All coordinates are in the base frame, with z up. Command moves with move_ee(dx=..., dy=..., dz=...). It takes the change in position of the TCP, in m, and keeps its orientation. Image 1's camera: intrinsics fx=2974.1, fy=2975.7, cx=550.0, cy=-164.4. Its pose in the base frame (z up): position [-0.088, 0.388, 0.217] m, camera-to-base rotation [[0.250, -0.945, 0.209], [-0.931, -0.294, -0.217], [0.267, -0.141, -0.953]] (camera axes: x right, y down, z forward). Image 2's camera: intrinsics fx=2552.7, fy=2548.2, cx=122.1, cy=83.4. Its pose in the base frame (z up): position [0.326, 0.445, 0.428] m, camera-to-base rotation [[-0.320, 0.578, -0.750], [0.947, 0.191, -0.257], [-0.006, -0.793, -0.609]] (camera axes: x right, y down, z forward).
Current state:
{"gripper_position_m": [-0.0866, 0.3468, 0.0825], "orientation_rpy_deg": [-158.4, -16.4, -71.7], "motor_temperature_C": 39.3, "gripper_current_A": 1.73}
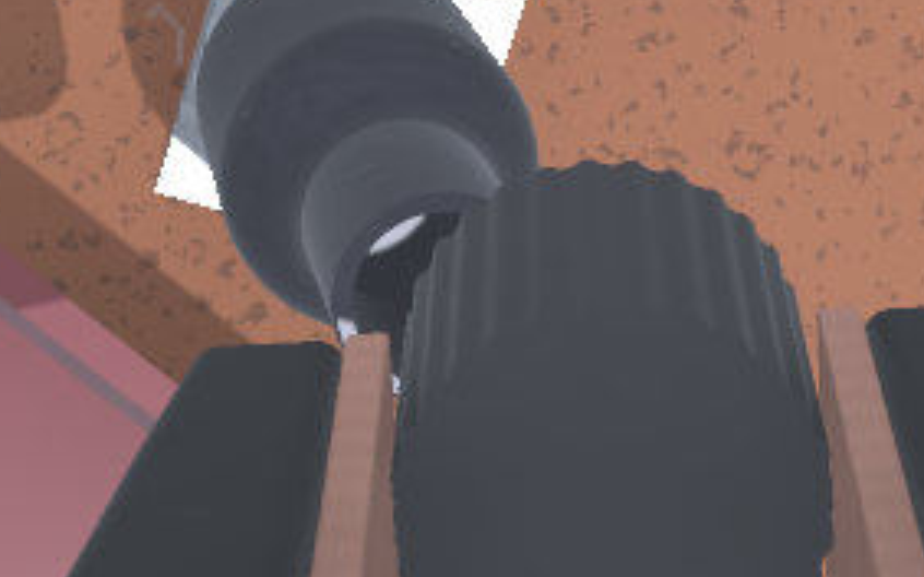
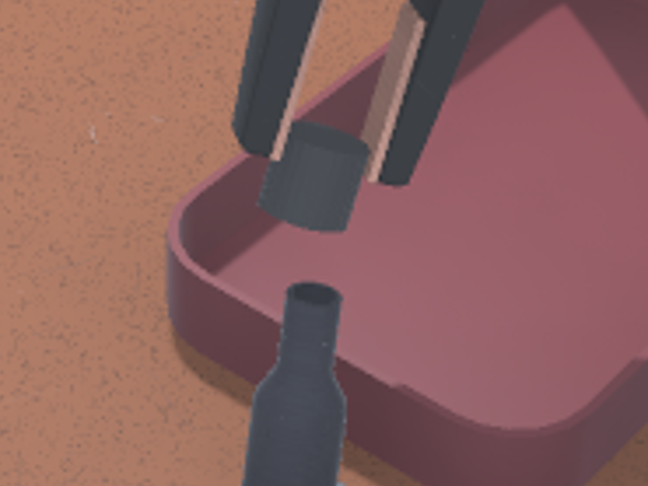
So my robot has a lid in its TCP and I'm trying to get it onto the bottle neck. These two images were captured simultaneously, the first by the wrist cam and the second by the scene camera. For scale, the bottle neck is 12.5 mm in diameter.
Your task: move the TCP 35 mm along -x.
move_ee(dx=-0.0350, dy=0.0000, dz=0.0000)
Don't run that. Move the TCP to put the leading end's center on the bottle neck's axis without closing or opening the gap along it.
move_ee(dx=-0.0048, dy=0.0038, dz=-0.0015)
